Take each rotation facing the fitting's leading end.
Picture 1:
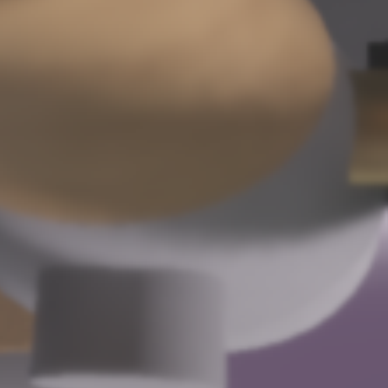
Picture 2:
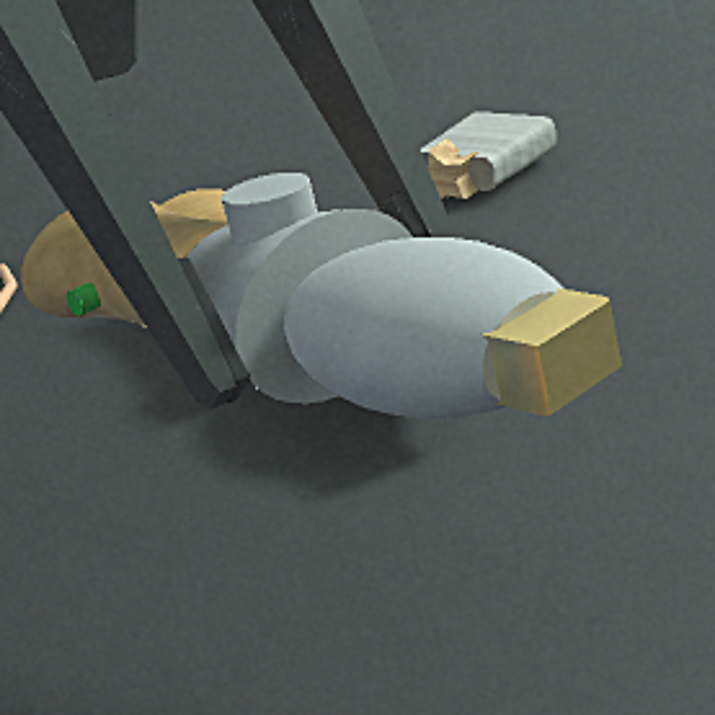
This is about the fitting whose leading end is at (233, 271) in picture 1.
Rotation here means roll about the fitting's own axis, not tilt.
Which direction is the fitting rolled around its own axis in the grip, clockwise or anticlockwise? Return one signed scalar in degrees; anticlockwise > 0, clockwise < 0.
5

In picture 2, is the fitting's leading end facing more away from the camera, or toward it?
Toward
